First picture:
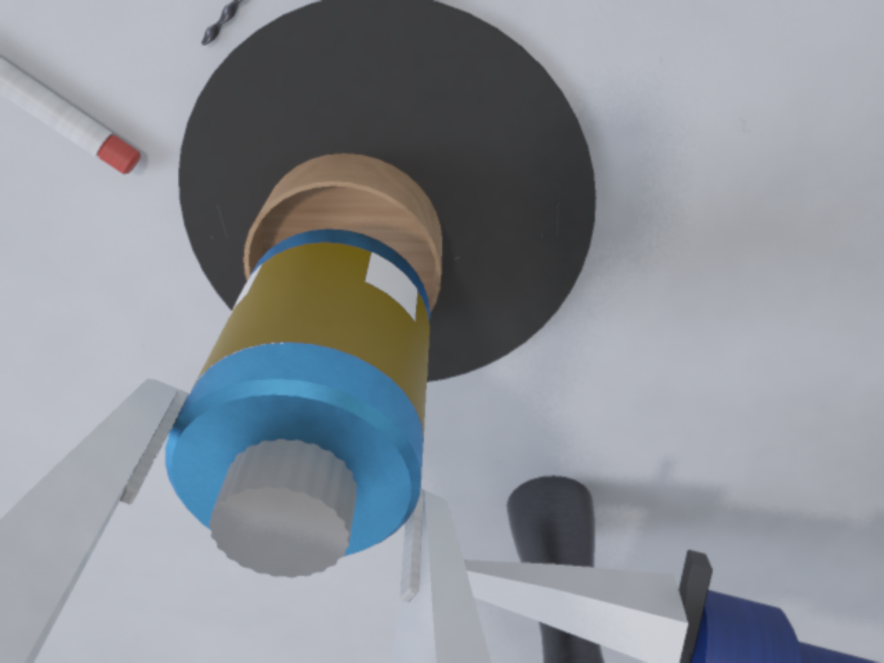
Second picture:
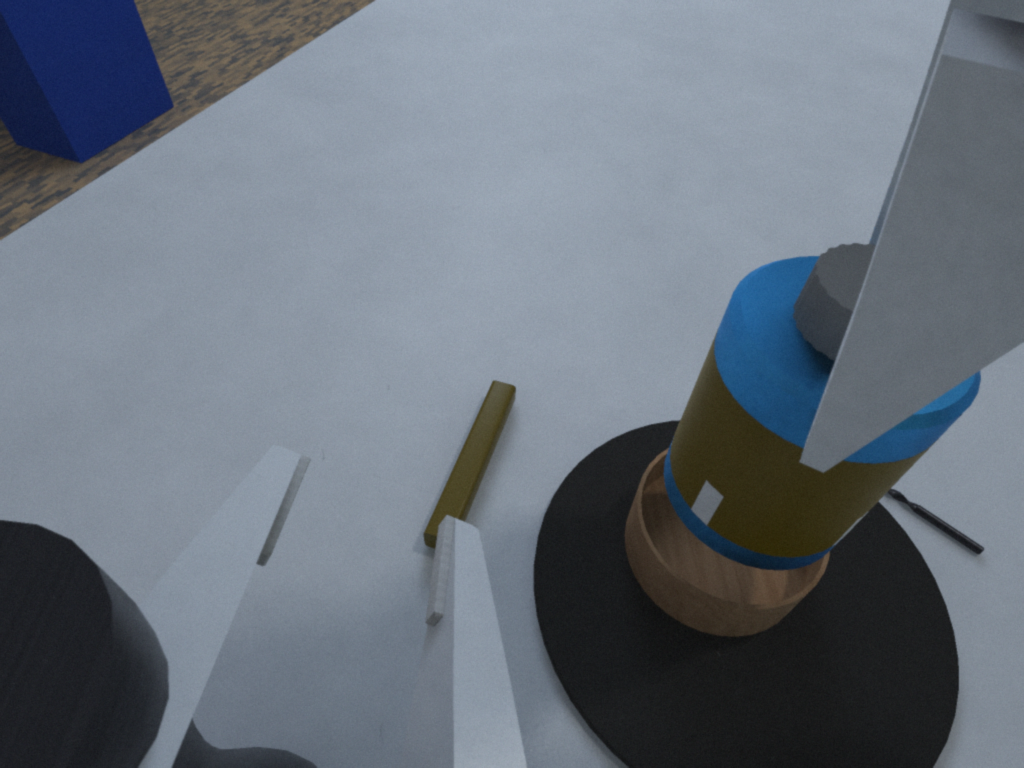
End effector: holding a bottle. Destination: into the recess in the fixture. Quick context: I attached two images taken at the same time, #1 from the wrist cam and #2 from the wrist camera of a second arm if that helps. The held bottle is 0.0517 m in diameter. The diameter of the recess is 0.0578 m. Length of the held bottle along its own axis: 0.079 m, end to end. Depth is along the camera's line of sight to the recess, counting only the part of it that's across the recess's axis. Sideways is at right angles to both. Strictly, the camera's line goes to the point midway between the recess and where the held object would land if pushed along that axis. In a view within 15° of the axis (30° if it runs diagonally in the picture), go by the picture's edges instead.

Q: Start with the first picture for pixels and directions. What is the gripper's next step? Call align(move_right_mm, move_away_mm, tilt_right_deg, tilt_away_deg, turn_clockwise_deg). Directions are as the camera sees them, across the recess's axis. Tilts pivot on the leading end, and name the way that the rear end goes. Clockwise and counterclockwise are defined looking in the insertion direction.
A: align(-1.8, -0.1, 0, 0, 0)
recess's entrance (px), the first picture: x=343, y=274
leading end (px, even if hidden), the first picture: x=340, y=308
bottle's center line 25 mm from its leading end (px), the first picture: x=326, y=360
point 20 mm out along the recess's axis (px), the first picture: x=333, y=309
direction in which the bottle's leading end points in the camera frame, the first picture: [0.01, -0.56, 0.83]
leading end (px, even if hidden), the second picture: x=750, y=489
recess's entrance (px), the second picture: x=731, y=515
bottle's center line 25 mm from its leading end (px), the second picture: x=781, y=440
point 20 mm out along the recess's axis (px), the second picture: x=752, y=481
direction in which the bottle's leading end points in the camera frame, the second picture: [-0.04, 0.65, 0.76]
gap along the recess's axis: 18.3 mm
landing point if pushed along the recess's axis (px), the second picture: x=731, y=519
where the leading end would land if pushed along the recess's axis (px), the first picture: x=348, y=276
